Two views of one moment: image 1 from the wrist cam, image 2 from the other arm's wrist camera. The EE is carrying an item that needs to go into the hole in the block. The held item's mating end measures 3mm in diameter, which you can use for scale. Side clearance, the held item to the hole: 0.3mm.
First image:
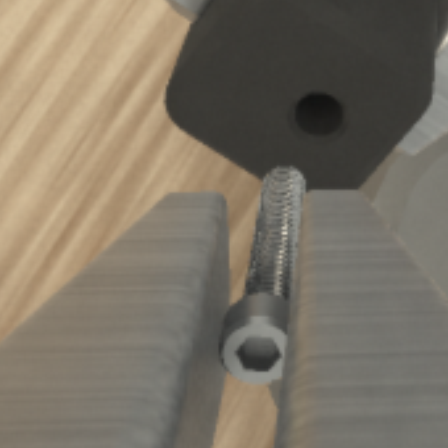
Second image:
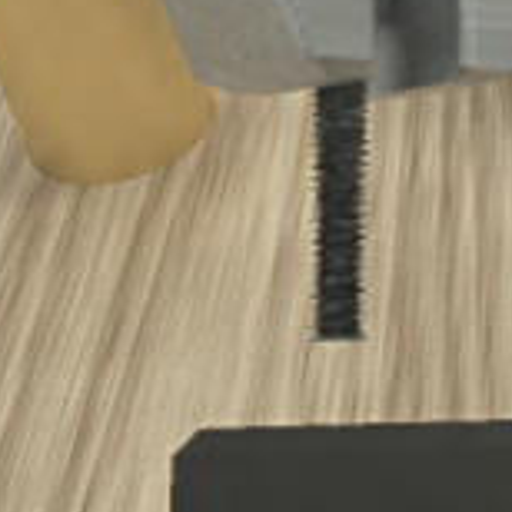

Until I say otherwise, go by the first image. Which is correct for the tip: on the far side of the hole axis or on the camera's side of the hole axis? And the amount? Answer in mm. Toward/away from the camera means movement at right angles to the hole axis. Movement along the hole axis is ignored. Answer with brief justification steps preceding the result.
The first image: tip at (284, 183), hole at (318, 117)
The second image: tip at (337, 341), hole at (329, 424)
Let g be the gap along the axis, d the offset away from the first image's camera, and s the offset to the right in the first image
s ≈ -1.4 mm
In the first image it looks 4.7 mm out along the axis: 0.54 g + 0.84 d + 0.01 s = 4.7
In the second image it looks 3.9 mm out along the axis: 1.0 g = 3.9
Solving: g = 3.9 mm, d = 3.1 mm
Final answer: 3.1 mm to the far side
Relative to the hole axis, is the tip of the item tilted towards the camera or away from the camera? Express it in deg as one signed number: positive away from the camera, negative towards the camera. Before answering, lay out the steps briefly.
Tip at (284, 183)
10 mm back along its center line: (271, 271)
If it were straight, that would be at (264, 278)
The difference has a component of 7.4 px towards the camera
At about 13.33 px/mm, that's 7.4 / 13.33 = 0.6 mm
Its tail end leans asin(0.6 / 10) = 3° that way, so its tip points away from the camera
Final answer: 3
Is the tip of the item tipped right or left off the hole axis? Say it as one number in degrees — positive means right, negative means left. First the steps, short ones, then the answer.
Tip at (284, 183)
10 mm back along its center line: (271, 271)
If it were straight, that would be at (264, 278)
The difference has a component of 5.2 px right
At about 16.03 px/mm, that's 5.2 / 16.03 = 0.3 mm
Its tail end leans asin(0.3 / 10) = 2° that way, so its tip points left
Final answer: -2
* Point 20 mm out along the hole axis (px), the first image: (282, 306)
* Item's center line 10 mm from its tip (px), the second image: (340, 134)
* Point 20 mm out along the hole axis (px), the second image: (339, 0)
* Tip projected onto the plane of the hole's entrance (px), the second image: (335, 424)
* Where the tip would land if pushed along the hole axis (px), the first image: (291, 152)
